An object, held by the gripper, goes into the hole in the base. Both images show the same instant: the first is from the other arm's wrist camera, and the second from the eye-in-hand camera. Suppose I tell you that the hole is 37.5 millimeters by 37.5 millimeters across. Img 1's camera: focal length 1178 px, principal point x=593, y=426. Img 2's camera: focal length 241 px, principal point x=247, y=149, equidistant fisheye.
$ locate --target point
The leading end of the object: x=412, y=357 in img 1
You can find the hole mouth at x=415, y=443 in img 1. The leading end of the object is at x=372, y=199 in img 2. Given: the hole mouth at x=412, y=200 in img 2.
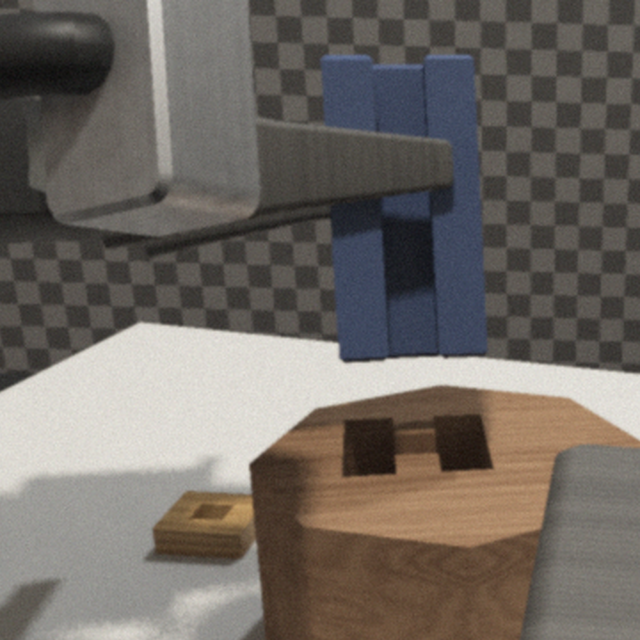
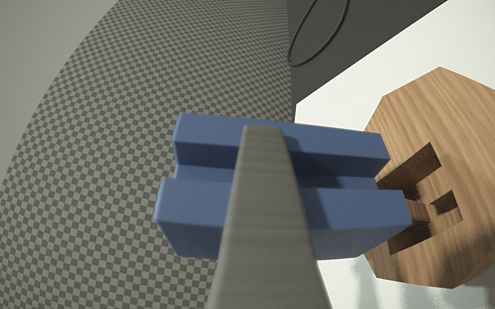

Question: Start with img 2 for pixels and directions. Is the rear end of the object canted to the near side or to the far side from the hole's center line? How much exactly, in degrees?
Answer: 13 degrees to the far side
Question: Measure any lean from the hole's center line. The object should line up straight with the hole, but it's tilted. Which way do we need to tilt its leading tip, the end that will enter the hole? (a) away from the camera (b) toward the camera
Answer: a
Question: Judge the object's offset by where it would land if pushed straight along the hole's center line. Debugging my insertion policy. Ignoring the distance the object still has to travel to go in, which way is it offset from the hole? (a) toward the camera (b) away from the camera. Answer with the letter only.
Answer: b
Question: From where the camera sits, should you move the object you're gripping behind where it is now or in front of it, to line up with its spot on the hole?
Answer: In front
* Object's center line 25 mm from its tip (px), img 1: x=407, y=260
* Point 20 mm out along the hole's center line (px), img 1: x=413, y=372
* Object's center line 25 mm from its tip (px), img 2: x=314, y=199
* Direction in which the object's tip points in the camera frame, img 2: [0.99, 0.08, 0.08]
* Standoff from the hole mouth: 21.9 mm
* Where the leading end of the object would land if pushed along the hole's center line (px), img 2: x=402, y=206
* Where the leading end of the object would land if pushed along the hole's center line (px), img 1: x=415, y=434
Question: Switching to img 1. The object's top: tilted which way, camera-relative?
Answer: Away from the camera.
